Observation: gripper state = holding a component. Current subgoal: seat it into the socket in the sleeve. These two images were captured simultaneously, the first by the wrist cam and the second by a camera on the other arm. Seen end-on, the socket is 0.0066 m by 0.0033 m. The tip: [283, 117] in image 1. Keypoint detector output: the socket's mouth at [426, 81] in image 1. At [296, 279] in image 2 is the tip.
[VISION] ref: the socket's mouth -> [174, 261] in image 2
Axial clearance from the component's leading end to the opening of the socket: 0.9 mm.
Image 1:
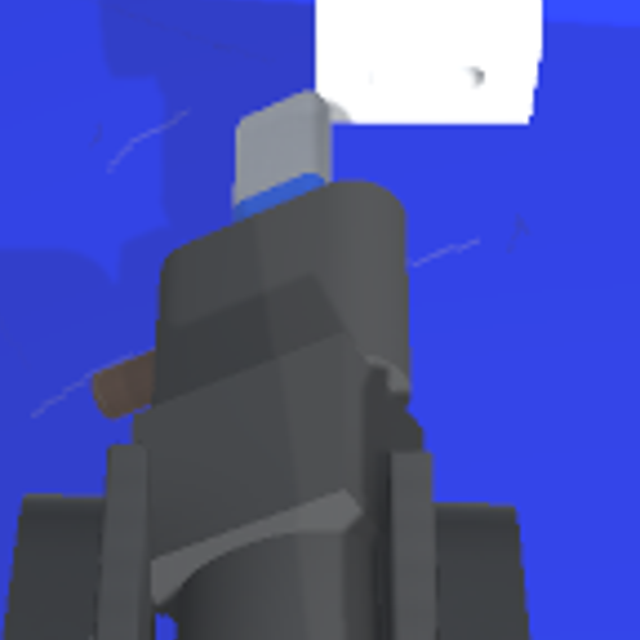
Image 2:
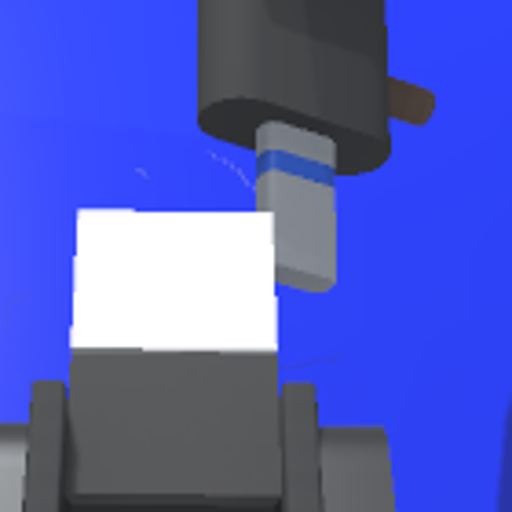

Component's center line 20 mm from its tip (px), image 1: [279, 363]
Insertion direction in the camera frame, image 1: [0.02, -0.91, 0.42]
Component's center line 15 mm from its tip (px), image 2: [294, 90]
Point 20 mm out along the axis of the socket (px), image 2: [176, 67]
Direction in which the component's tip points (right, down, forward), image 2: [-0.02, 0.91, -0.42]
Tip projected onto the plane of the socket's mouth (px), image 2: [297, 289]
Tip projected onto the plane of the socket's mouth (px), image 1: [283, 104]
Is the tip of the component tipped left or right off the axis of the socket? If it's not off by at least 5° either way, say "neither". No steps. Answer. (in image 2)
neither
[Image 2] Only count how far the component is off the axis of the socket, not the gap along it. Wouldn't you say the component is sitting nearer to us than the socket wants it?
No
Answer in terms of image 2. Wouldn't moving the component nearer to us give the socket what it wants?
Yes
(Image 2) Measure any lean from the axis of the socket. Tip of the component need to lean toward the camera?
Yes
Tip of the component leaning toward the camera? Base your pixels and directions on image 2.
No
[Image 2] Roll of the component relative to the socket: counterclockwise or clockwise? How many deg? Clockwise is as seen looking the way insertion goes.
30.5° counterclockwise
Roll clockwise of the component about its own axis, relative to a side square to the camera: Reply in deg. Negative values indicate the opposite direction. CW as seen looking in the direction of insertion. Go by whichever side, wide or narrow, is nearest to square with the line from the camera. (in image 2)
-33.9
